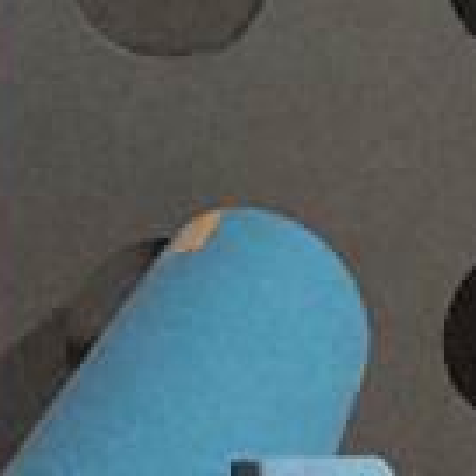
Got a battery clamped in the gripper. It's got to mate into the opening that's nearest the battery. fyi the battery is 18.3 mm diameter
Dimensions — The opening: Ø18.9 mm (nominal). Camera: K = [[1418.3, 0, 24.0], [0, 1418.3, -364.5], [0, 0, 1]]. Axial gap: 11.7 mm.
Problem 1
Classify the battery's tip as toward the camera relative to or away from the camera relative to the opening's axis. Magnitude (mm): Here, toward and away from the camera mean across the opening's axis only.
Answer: 6.0 mm toward
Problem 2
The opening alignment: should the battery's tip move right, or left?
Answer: Left
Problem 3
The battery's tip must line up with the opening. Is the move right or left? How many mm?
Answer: 8.1 mm left
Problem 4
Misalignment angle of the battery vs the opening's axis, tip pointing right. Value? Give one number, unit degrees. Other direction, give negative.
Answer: 22
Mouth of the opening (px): (168, 340)
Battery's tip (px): (258, 316)
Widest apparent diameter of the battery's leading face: 238 px
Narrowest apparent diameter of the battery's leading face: 195 px
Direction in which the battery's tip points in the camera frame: [0.39, -0.02, 0.92]
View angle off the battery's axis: 30°
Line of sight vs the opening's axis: 27°
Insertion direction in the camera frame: [0.00, 0.00, 1.00]
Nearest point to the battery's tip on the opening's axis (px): (182, 410)
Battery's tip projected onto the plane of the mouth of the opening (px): (237, 254)
